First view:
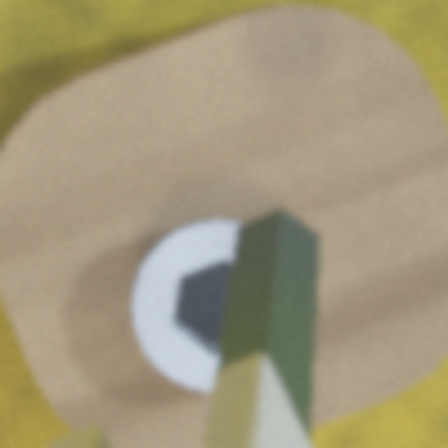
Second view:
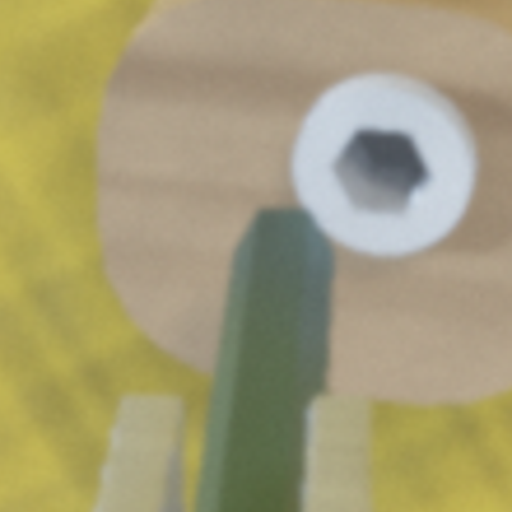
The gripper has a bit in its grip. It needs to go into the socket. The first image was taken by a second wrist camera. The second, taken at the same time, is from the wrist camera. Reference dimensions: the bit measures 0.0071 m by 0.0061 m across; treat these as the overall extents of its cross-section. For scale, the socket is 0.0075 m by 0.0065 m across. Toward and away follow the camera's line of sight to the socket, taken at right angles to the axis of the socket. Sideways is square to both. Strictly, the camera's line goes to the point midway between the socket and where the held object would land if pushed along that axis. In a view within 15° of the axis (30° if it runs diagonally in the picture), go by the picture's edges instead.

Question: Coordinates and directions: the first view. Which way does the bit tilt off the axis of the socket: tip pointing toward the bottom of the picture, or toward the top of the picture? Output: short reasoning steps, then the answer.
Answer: Tip at (276, 252)
20 mm back along its center line: (268, 338)
If it were straight, that would be at (294, 279)
The difference has a component of 58.9 px toward the bottom of the picture
At about 15.06 px/mm, that's 58.9 / 15.06 = 3.9 mm
Its rear end leans asin(3.9 / 20) = 11° that way, so its tip points toward the top of the picture
So: Up
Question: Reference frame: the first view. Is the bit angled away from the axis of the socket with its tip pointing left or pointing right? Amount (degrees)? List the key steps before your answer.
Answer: Tip at (276, 252)
20 mm back along its center line: (268, 338)
If it were straight, that would be at (294, 279)
The difference has a component of 26.4 px left
At about 15.1 px/mm, that's 26.4 / 15.1 = 1.7 mm
Its rear end leans asin(1.7 / 20) = 5° that way, so its tip points right
So: 5° right
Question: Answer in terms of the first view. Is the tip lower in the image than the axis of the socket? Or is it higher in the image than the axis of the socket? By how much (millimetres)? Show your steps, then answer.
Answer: Tip at (276, 252), socket at (218, 307)
Gap along the axis ≈ 8.1 mm
Pushed straight in, it lands at (270, 243)
Its miss has a component of 63.6 px toward the top of the picture
Scale that way ≈ 13.32 px/mm
Offset = 63.6 / 13.32 = 4.8 mm
So: 4.8 mm higher
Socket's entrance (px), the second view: (381, 172)
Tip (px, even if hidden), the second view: (284, 249)
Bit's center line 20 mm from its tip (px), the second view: (275, 336)
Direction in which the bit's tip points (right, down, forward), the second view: [0.00, -0.35, 0.94]
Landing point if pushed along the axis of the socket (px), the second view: (305, 203)
